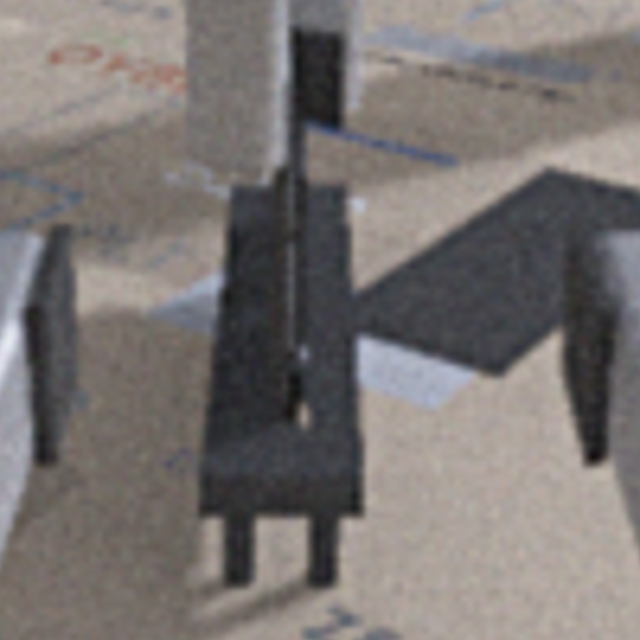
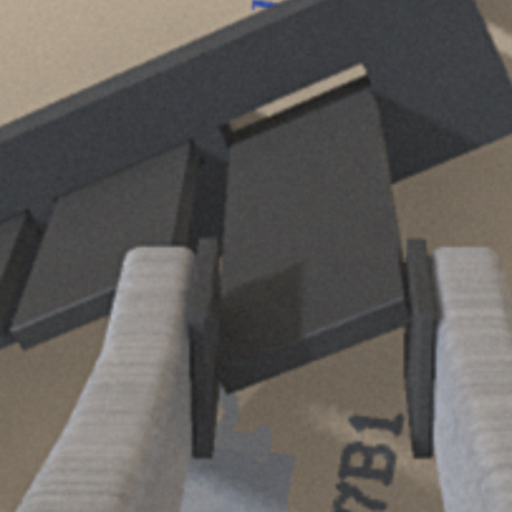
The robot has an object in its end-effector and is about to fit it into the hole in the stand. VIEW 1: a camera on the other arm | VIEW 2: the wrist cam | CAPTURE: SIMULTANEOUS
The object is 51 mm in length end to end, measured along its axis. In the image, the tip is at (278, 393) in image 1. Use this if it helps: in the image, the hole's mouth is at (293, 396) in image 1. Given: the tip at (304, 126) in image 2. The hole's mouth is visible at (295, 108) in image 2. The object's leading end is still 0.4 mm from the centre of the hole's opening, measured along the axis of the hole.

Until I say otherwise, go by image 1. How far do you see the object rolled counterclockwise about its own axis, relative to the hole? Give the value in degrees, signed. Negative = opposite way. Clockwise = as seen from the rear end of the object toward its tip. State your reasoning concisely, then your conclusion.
Across its tip, its midline runs from (270, 393) to (287, 394)
Matched to the hole, that would run from (270, 393) to (287, 393)
So it's rolled about 1° clockwise
=> -1

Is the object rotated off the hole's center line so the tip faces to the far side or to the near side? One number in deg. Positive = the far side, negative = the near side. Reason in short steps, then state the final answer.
If it were straight, the object would be seen about 62° from end-on
It's seen about 60° from end-on
Its rear end leans 62 - 60 = 2° to the near side, so its tip points to the far side
=> 2

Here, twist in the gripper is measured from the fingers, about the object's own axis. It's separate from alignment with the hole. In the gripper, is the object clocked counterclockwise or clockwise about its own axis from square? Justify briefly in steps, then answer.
Across its tip, its midline runs from (270, 393) to (287, 394)
Square in the fingers, that would run from (270, 391) to (286, 395)
So it's rolled about 23° counterclockwise
=> Counterclockwise
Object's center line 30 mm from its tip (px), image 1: (282, 212)
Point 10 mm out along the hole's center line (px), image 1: (294, 336)
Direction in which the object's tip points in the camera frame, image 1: [-0.03, 0.94, 0.33]
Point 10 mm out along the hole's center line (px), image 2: (294, 142)
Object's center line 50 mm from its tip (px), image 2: (314, 340)
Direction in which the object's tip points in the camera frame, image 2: [-0.02, -0.33, 0.94]
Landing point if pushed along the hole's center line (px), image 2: (304, 125)
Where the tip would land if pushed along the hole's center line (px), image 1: (278, 395)
